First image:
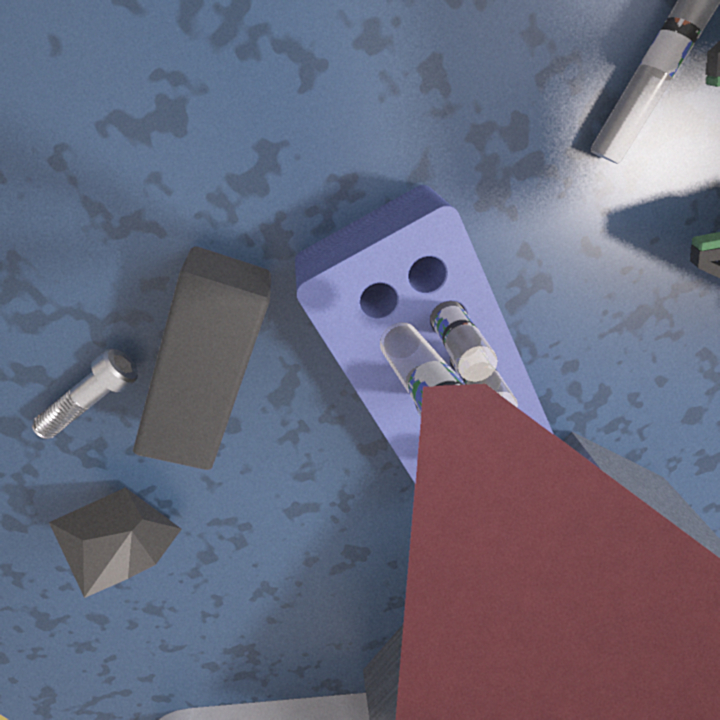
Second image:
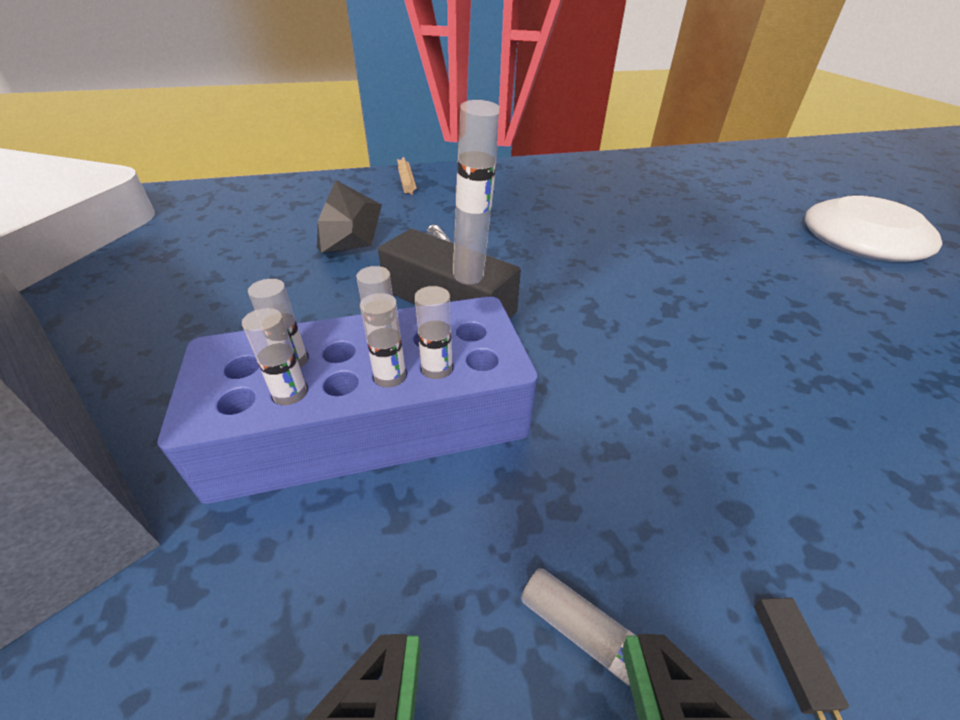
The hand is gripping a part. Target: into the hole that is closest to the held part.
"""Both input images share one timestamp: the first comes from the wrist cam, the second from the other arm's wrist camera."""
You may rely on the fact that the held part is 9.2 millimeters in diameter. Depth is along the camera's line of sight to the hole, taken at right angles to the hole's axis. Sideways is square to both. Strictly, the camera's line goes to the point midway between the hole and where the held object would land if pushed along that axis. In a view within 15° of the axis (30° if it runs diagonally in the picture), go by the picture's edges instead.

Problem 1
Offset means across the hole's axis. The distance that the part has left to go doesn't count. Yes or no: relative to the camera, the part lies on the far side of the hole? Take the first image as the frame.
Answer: Yes

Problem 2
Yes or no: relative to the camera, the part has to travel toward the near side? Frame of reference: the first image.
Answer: Yes

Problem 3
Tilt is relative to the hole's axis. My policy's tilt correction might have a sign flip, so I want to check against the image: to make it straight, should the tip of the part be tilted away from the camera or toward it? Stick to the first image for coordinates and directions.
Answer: The tip should be tilted toward the camera.

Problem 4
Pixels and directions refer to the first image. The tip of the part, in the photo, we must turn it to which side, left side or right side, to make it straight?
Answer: right

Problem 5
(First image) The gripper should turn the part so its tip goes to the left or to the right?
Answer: So the tip goes to the right.

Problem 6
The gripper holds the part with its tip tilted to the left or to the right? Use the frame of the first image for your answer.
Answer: The tip is tilted to the left.

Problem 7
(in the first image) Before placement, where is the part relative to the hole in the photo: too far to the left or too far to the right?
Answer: It's too far to the right.
